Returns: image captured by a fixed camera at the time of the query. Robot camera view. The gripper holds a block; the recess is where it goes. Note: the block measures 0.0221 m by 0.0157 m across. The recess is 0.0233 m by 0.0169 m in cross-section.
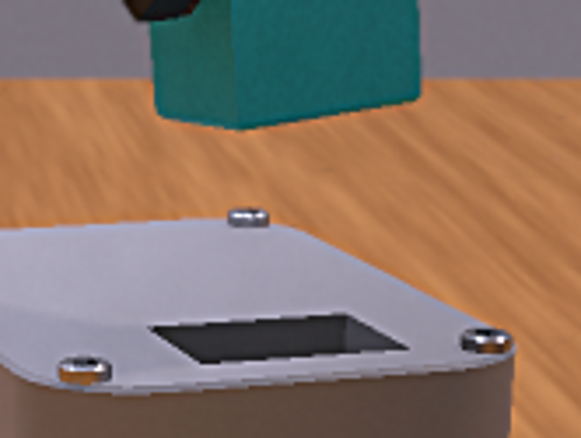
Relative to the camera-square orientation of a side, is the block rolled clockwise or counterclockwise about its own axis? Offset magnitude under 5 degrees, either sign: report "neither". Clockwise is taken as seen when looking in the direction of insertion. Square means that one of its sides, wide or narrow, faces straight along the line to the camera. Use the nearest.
counterclockwise

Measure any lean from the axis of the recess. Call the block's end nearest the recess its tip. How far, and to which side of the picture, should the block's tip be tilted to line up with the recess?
5° to the left

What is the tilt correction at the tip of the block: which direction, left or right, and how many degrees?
Left, 5°

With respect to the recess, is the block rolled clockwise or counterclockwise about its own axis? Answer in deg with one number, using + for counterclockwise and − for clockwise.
11

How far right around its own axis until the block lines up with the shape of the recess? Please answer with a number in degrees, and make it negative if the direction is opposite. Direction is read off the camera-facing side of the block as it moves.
-11

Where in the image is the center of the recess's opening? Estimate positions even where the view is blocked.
(277, 338)

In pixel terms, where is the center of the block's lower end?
(288, 110)

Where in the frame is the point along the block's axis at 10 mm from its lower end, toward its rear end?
(282, 8)

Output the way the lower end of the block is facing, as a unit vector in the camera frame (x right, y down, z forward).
[0.07, 0.92, 0.39]

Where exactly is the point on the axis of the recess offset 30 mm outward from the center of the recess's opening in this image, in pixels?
(286, 43)

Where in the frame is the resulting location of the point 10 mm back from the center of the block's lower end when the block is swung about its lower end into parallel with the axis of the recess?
(292, 8)

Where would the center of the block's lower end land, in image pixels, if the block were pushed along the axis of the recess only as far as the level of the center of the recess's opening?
(281, 340)

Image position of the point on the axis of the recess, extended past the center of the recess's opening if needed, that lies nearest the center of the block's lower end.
(284, 108)
